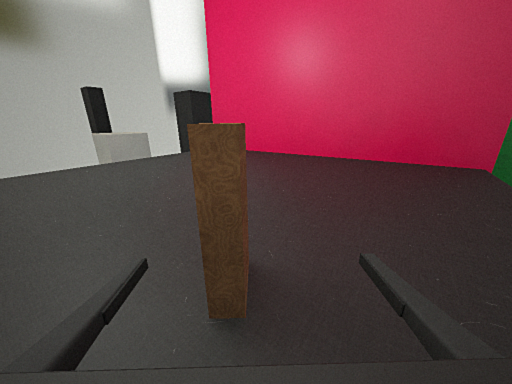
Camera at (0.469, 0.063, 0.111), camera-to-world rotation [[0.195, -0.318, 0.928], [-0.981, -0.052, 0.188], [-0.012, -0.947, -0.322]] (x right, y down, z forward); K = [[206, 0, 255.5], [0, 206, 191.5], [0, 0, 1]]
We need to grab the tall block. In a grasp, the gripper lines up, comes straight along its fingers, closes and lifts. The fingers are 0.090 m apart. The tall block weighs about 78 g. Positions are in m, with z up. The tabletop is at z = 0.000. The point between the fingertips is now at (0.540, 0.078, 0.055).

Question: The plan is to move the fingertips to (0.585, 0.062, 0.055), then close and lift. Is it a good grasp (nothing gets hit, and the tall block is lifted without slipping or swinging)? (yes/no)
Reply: no
